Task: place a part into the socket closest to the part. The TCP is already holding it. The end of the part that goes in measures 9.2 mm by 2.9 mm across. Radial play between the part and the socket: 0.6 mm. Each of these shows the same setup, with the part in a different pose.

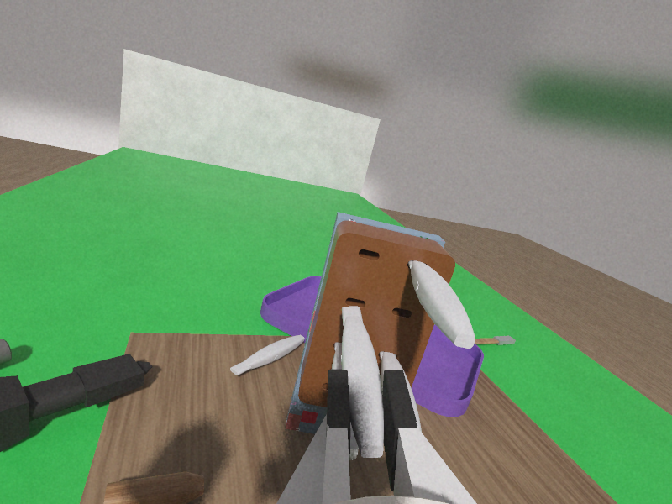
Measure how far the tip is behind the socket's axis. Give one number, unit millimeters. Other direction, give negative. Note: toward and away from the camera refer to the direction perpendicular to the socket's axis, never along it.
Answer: -2
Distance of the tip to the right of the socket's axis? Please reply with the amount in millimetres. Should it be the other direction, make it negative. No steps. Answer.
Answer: -3
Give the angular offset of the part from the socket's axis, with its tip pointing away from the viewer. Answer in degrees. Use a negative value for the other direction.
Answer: -3.8
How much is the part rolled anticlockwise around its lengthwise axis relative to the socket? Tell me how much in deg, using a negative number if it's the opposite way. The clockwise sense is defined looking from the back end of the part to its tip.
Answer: 13.3
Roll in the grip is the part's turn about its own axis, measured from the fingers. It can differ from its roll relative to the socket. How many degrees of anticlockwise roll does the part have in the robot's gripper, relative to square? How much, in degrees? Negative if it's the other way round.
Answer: -0.1
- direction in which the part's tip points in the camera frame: [-0.04, -0.37, 0.93]
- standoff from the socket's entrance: 11 mm

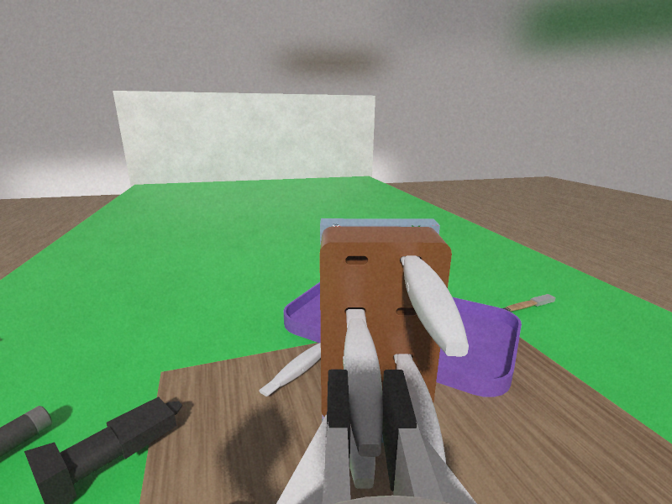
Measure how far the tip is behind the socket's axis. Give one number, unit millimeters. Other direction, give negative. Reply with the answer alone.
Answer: 0
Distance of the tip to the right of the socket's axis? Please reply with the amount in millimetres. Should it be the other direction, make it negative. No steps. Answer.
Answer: 0
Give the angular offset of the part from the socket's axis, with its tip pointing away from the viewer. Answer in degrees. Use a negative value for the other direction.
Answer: 0.0
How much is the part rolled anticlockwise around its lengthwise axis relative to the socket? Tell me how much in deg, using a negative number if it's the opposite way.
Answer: 0.0
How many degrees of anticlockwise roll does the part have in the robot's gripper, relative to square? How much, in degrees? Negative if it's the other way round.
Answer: 0.0
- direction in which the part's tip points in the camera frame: [0.00, -0.35, 0.94]
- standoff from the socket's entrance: 0 mm

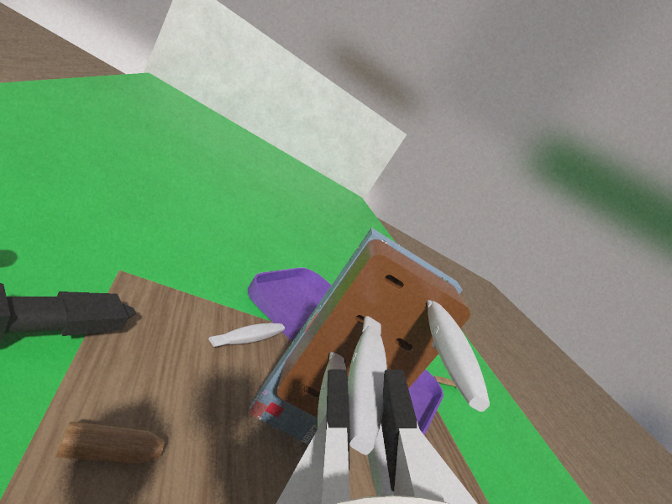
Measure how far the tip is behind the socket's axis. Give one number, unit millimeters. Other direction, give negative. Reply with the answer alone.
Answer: -5
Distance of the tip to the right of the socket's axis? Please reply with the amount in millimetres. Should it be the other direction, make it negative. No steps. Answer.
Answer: 4
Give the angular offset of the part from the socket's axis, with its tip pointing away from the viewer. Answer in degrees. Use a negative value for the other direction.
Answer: 4.4
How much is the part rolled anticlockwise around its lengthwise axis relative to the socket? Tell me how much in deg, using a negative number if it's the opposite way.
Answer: 1.9
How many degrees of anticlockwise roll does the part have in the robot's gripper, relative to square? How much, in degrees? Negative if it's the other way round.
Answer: -30.3
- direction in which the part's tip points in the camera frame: [0.13, -0.26, 0.96]
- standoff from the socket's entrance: 10 mm

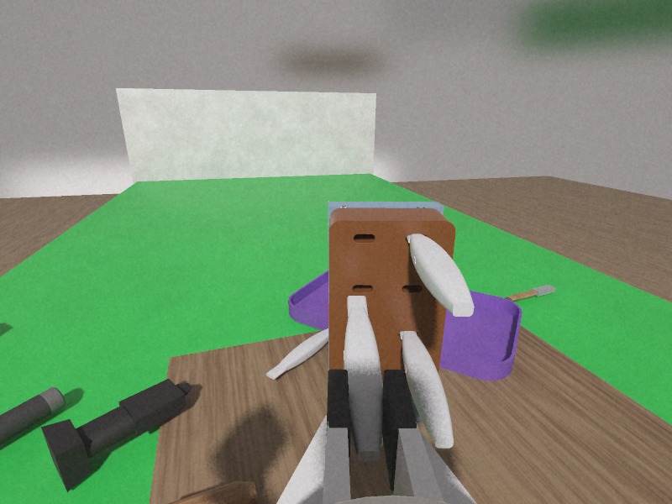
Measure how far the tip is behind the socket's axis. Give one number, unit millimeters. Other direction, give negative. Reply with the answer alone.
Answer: -1
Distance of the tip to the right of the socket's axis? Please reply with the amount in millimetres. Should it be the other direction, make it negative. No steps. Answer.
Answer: -4
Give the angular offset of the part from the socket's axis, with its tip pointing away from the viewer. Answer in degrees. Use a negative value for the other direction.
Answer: -7.3
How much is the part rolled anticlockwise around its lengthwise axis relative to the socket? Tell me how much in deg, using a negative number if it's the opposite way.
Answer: 0.0
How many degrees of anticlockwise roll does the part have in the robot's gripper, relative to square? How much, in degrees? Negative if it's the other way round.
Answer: 0.0
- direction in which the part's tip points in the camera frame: [0.00, -0.47, 0.88]
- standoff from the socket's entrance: 10 mm

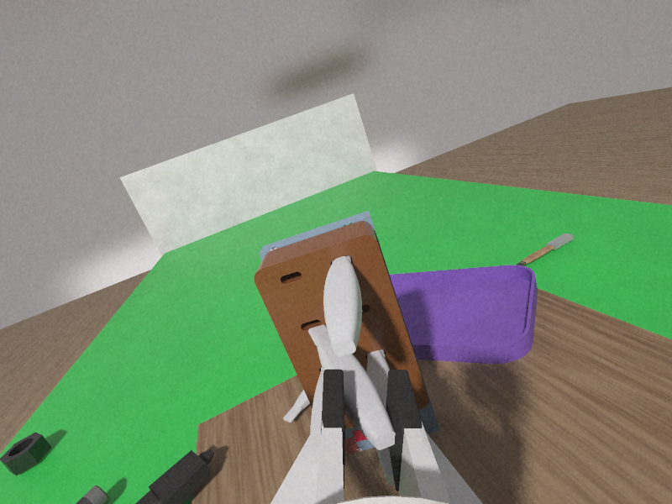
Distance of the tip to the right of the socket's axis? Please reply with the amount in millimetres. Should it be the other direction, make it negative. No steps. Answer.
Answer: 3
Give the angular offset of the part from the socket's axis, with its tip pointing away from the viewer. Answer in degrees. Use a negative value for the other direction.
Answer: 8.9
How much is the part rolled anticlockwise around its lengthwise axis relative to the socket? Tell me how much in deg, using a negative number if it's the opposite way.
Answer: -10.8
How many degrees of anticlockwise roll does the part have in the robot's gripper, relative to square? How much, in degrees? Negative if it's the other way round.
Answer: 9.7
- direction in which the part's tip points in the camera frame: [-0.29, -0.21, 0.93]
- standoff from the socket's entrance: 3 mm

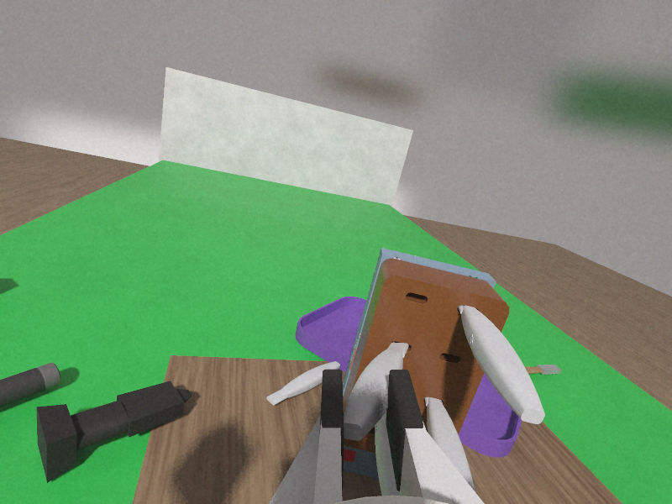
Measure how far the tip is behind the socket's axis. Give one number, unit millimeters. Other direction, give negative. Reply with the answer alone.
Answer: -2
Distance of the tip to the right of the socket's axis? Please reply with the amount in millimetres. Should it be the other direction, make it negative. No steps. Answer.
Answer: -1
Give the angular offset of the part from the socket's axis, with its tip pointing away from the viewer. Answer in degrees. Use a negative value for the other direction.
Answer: 15.7
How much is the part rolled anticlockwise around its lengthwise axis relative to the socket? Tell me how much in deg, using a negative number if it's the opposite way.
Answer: 19.2
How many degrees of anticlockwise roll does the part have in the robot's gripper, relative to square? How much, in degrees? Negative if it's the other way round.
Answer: 3.8
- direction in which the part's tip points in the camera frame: [0.33, -0.07, 0.94]
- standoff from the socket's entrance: 2 mm

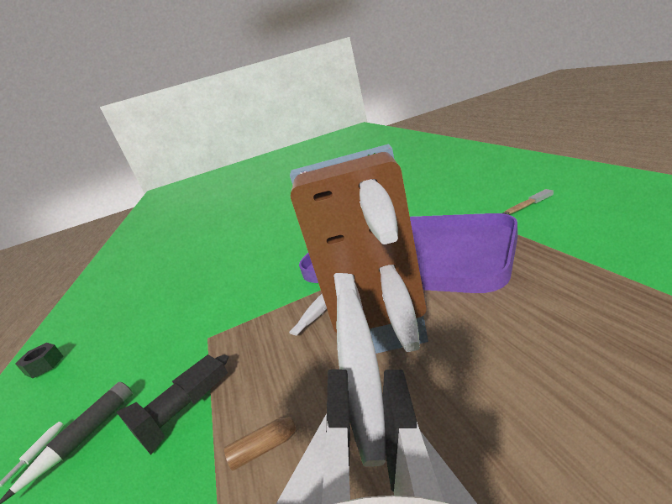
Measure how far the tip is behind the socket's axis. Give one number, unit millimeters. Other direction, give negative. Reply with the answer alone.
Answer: -3
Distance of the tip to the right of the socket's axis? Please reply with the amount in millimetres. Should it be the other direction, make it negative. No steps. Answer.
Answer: 3
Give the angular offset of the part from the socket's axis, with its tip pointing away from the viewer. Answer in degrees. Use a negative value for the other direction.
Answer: -14.8
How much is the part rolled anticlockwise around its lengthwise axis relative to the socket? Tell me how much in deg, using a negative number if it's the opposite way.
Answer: -25.6
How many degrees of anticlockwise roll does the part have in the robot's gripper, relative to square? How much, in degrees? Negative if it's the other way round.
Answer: -11.7
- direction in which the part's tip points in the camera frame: [-0.10, -0.65, 0.75]
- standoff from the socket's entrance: 46 mm
